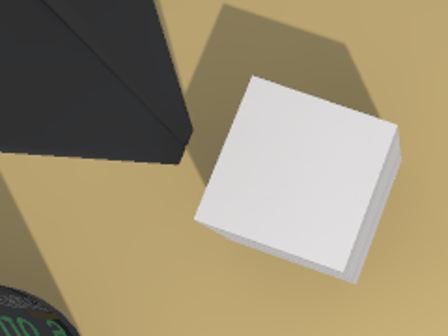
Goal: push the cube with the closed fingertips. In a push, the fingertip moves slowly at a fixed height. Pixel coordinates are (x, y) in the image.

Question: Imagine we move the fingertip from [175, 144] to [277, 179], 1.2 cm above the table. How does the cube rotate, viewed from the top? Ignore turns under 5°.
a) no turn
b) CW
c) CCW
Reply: a
